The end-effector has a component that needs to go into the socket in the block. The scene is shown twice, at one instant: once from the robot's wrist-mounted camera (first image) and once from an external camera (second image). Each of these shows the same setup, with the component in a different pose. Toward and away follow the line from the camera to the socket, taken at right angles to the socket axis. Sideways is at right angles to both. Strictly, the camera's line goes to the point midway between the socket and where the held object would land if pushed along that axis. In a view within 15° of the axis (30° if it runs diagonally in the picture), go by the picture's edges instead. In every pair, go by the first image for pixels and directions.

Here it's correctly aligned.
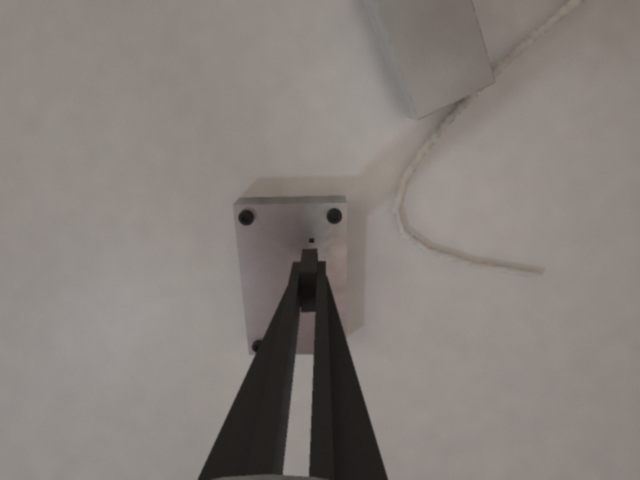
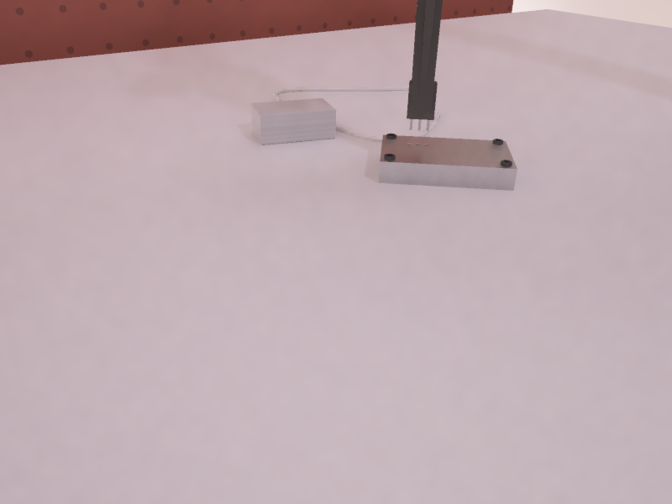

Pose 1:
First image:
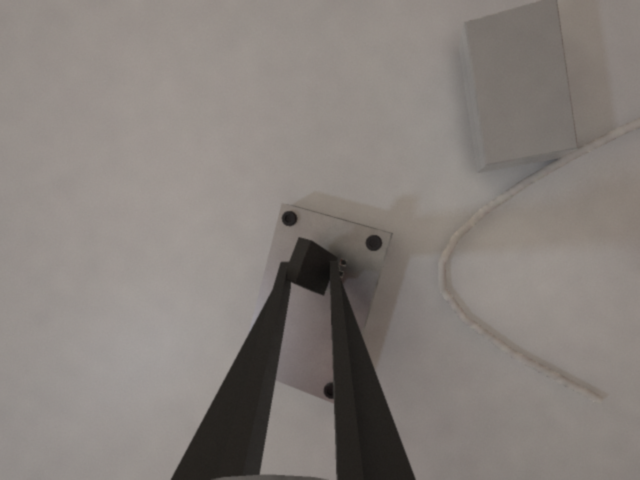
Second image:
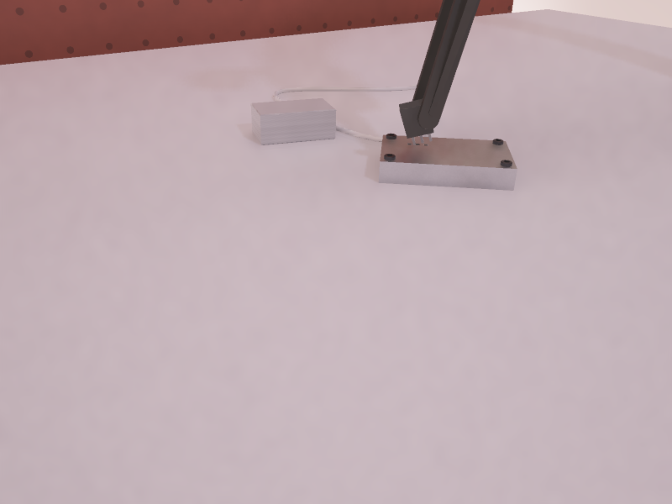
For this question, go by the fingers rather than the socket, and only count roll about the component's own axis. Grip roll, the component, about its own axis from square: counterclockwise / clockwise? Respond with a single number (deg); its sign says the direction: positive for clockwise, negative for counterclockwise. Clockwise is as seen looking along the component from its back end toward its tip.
24.1
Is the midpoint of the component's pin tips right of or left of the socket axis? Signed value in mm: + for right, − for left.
-2
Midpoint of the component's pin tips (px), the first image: [333, 279]
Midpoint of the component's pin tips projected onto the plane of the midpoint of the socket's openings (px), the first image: [334, 278]
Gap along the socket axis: 2 mm

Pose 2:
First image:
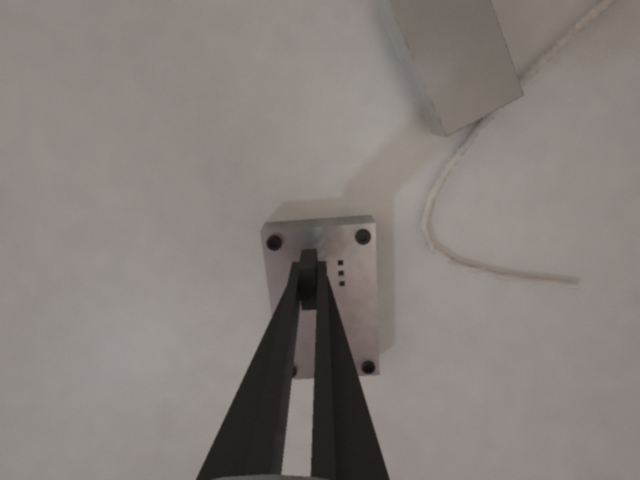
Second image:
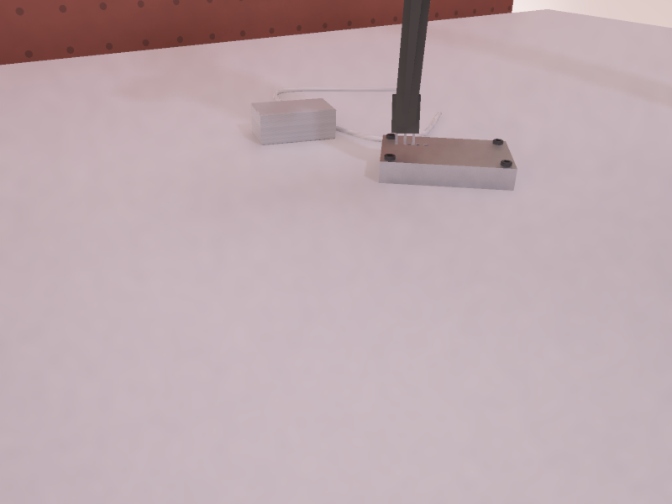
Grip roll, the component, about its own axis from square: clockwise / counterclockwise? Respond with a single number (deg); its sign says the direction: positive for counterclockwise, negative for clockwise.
2.7
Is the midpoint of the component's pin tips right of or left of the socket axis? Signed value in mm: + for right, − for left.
-13
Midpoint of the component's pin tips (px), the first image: [311, 261]
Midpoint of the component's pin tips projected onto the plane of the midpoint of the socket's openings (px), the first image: [312, 258]
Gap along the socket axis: 4 mm

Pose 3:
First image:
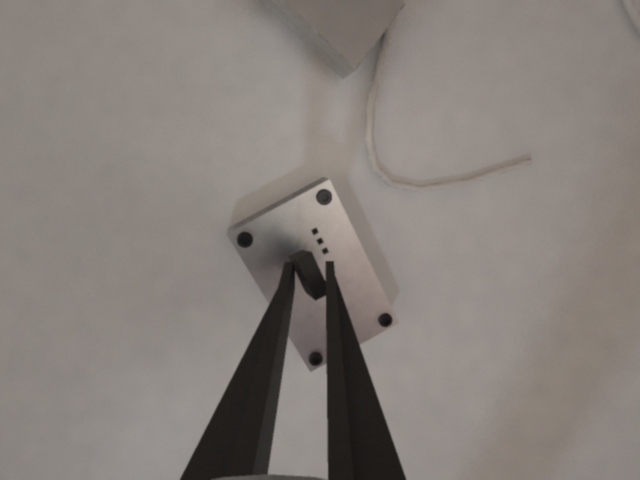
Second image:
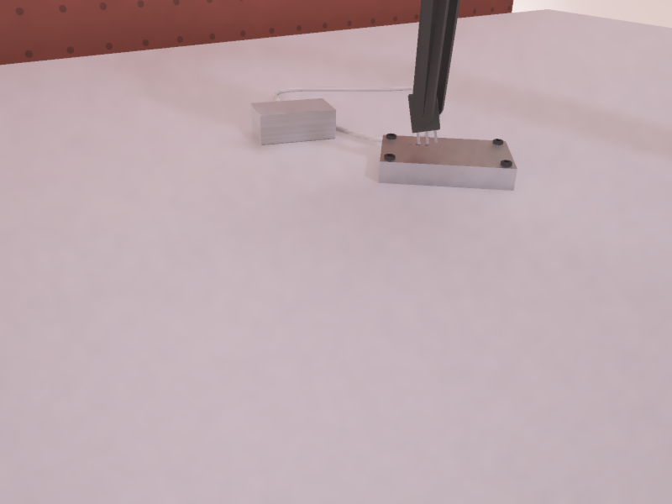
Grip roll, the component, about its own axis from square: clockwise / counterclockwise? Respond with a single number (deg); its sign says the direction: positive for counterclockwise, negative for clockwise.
24.2
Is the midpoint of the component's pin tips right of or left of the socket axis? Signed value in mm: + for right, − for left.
-13
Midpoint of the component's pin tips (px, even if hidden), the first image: [300, 269]
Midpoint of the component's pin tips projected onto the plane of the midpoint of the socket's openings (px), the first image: [298, 265]
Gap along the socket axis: 6 mm
